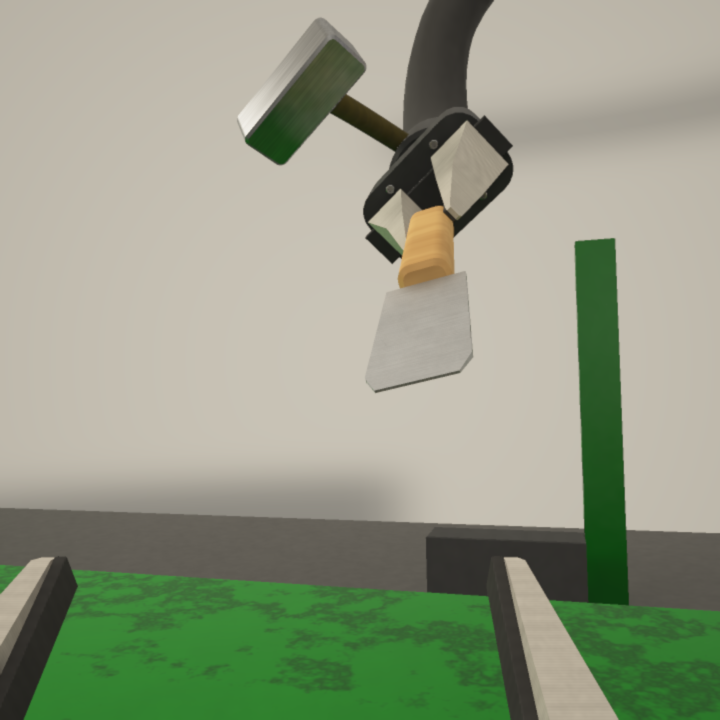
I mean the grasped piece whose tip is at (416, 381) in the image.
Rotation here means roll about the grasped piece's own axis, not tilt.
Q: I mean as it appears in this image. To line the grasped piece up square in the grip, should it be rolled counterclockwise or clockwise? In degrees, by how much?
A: Counterclockwise, 29 deg
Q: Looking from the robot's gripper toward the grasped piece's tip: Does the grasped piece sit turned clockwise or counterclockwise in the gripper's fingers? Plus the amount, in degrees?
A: Counterclockwise, 29 deg
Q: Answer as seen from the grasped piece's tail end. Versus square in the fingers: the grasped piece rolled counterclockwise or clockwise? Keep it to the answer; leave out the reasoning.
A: Counterclockwise
